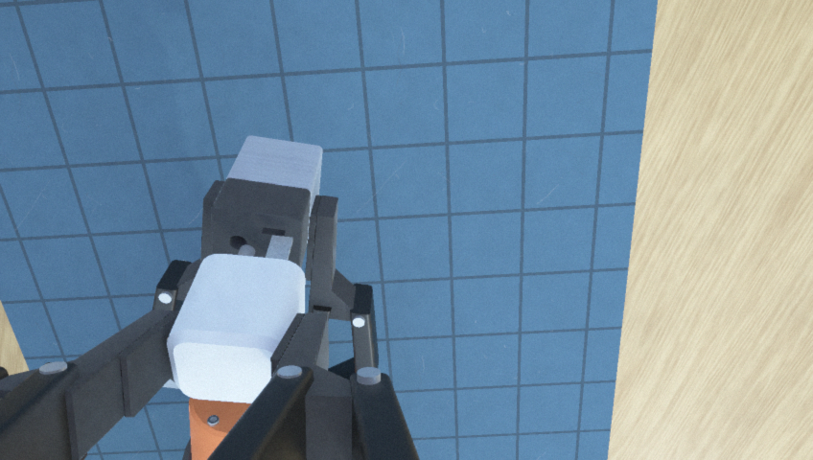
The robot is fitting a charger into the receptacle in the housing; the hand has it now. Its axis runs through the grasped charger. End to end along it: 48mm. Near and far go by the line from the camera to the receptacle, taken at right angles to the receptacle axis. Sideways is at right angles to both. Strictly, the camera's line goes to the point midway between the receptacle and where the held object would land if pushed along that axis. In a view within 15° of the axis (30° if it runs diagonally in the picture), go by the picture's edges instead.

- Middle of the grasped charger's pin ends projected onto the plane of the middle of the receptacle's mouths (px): (268, 246)
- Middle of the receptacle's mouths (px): (256, 245)
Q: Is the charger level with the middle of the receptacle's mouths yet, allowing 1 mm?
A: No
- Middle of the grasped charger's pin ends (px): (266, 251)
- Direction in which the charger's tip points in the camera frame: [0.01, -0.61, 0.79]
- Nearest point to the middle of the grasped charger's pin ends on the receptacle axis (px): (254, 250)
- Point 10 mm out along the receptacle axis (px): (249, 265)
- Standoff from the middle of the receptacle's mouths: 2.8 mm
